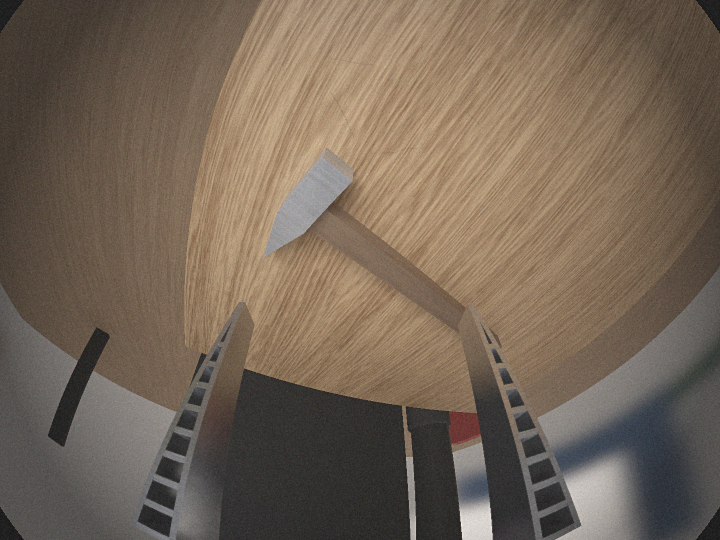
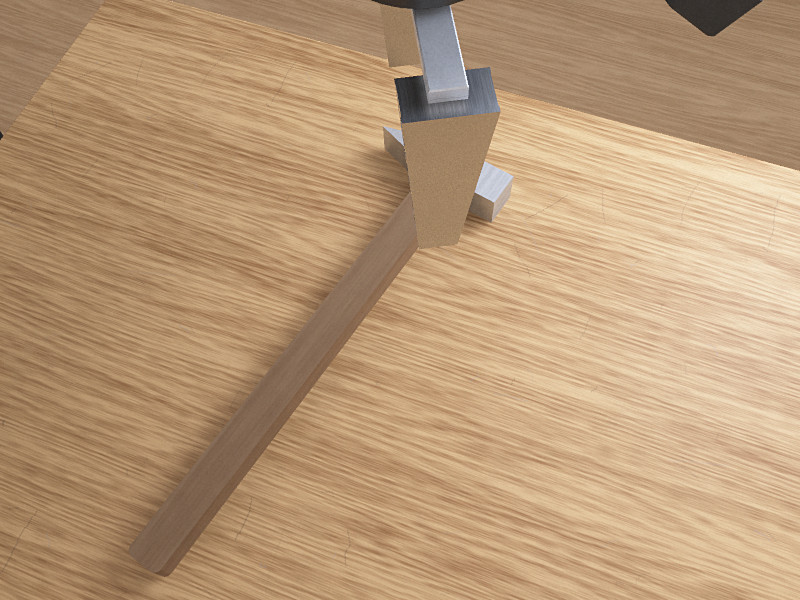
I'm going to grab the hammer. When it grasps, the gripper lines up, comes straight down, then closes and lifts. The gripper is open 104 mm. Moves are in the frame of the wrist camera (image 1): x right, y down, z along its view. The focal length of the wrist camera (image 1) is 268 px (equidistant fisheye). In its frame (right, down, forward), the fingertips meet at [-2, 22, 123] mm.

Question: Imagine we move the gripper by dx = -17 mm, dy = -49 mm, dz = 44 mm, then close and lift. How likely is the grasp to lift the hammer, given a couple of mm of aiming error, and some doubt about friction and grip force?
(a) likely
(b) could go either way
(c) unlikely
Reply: a

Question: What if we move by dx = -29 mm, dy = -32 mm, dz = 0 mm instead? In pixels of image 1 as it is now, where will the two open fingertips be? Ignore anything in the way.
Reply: [201, 249] and [406, 248]

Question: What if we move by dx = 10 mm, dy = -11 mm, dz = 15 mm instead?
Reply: [277, 289] and [469, 289]

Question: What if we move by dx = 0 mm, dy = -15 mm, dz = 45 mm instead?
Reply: [276, 280] and [437, 281]

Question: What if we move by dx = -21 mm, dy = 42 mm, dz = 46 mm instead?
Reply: [252, 361] and [403, 366]

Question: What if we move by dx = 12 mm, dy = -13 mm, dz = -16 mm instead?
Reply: [259, 289] and [500, 290]

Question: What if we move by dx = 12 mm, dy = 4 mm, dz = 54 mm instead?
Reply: [298, 307] and [450, 307]

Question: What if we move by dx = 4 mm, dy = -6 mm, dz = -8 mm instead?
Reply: [251, 305] and [476, 306]

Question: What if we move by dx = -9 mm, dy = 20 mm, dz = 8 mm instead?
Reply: [242, 348] and [439, 351]
